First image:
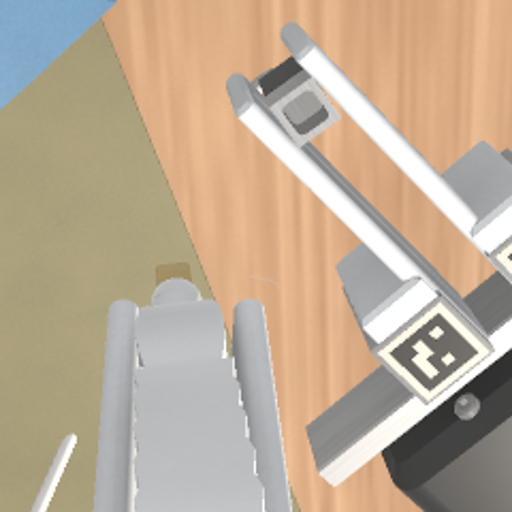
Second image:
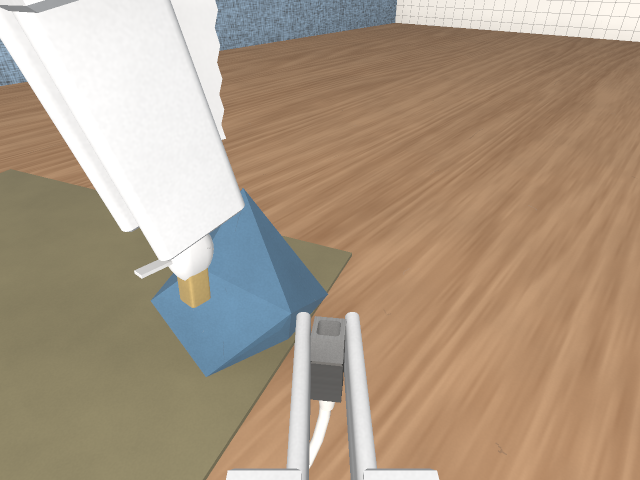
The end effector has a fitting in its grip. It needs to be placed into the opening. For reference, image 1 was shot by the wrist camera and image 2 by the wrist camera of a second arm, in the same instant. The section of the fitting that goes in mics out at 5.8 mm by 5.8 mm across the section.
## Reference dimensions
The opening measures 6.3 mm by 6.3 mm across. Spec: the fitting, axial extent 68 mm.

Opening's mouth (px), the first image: (305, 112)
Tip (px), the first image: (173, 279)
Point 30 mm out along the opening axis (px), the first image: (334, 164)
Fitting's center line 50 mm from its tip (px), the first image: (195, 467)
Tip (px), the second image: (195, 298)
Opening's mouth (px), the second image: (328, 327)
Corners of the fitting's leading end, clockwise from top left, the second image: (178, 299), (198, 288), (212, 298), (193, 309)
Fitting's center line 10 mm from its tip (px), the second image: (191, 265)
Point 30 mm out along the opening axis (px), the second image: (331, 228)
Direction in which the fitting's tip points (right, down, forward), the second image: [-0.05, 0.87, 0.50]
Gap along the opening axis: 11.3 mm
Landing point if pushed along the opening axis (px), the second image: (201, 333)
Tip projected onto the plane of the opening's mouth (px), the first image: (174, 252)
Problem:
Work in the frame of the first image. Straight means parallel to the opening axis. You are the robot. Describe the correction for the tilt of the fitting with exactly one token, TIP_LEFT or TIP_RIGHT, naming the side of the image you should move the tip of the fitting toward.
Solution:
TIP_RIGHT
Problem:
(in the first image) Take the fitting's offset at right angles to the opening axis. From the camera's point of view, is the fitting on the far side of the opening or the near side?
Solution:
The far side
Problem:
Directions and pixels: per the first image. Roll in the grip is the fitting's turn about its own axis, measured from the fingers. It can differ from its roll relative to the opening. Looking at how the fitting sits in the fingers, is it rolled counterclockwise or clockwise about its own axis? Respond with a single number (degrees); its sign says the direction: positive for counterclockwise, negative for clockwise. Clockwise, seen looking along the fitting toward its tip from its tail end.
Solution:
6
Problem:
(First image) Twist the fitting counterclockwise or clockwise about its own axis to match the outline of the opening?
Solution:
Counterclockwise
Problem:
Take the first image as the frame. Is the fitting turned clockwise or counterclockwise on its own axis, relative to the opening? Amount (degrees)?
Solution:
Clockwise, 31°
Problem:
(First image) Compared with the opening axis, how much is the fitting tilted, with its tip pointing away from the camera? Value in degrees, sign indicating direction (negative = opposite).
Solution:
-1
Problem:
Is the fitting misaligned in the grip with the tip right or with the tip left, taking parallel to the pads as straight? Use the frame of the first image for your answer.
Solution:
Left
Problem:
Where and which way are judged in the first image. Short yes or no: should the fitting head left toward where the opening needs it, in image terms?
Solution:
No
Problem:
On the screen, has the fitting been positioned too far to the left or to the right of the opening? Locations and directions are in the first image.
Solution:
It has been positioned too far to the left.
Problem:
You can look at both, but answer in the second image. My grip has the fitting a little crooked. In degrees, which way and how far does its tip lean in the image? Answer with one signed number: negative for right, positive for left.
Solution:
2°
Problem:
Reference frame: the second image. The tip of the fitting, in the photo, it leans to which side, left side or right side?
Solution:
left
